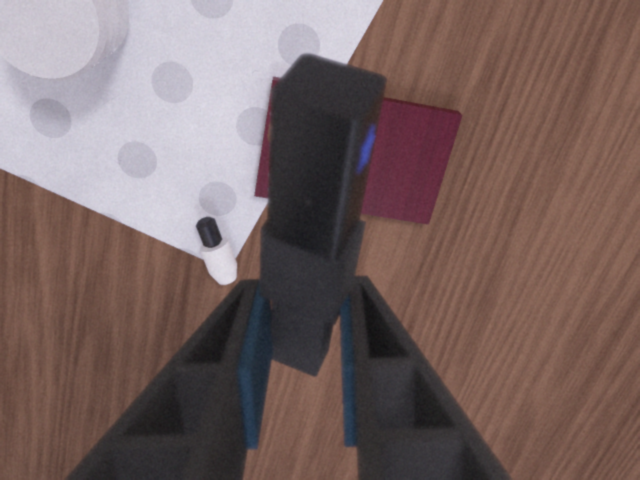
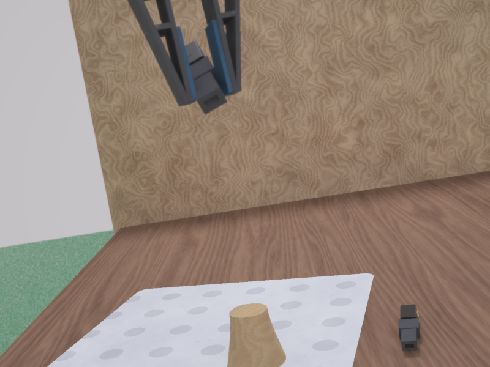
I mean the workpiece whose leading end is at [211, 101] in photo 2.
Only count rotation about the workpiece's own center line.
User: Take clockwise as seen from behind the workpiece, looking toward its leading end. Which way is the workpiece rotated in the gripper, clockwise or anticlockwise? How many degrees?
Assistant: 22° clockwise
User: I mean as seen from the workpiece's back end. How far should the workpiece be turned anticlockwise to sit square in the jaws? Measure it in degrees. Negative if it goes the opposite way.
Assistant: 22
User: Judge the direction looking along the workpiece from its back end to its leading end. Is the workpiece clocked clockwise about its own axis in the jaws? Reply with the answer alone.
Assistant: Yes
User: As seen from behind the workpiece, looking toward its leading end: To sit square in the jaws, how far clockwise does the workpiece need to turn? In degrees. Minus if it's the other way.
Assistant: -22
